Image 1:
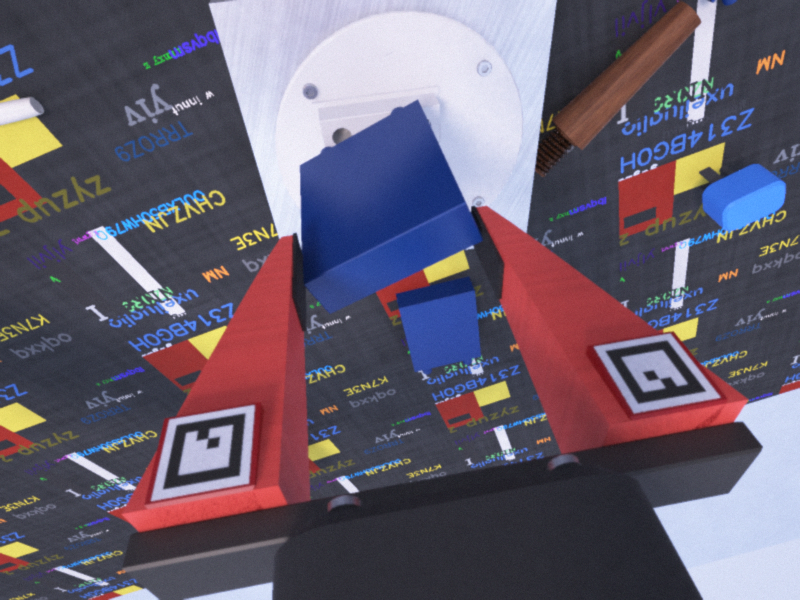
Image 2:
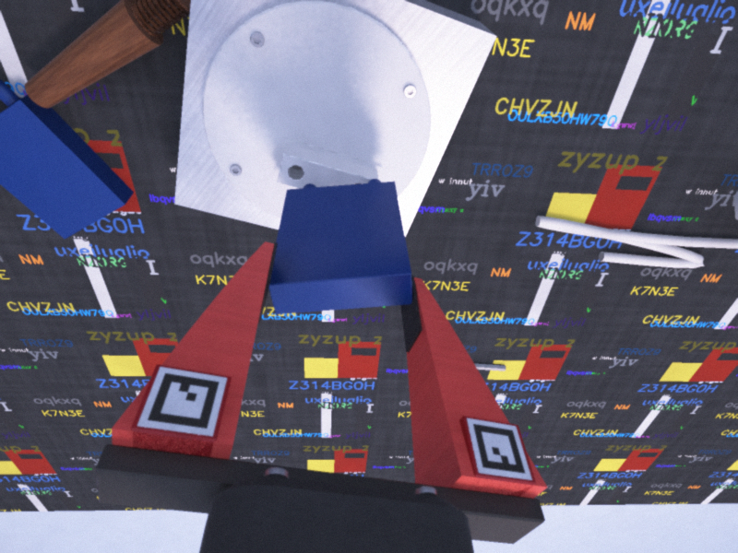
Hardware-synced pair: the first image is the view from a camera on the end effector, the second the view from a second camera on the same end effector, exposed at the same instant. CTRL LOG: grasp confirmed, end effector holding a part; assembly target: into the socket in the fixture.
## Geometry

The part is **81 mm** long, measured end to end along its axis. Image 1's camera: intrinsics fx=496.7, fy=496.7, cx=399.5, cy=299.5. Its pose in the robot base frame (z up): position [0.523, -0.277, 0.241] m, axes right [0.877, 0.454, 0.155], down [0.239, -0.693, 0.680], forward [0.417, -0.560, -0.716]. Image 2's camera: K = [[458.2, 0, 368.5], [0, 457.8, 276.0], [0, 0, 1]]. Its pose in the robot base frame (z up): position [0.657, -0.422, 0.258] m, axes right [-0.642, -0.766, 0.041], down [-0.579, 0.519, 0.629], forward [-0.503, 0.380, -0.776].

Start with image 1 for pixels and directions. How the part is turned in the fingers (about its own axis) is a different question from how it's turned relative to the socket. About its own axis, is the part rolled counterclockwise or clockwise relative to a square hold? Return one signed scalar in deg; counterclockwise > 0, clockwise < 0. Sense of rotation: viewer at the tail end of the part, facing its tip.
22

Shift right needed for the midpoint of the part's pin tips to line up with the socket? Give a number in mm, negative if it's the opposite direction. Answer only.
7.5

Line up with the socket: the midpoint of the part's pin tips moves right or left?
right

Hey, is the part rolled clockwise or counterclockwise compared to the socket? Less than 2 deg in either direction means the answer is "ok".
counterclockwise
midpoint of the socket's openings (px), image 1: (382, 132)
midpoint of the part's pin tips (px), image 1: (363, 135)
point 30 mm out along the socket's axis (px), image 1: (392, 168)
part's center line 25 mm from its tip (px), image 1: (370, 165)
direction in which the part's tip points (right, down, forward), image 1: [-0.16, -0.68, 0.72]
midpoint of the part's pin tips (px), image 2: (342, 187)
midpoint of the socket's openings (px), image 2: (327, 181)
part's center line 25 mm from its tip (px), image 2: (342, 213)
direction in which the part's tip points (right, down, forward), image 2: [-0.04, -0.63, 0.78]
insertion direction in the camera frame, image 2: [-0.04, -0.63, 0.78]
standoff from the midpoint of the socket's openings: 0.9 mm
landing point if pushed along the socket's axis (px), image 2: (342, 186)
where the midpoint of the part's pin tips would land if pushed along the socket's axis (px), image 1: (363, 134)
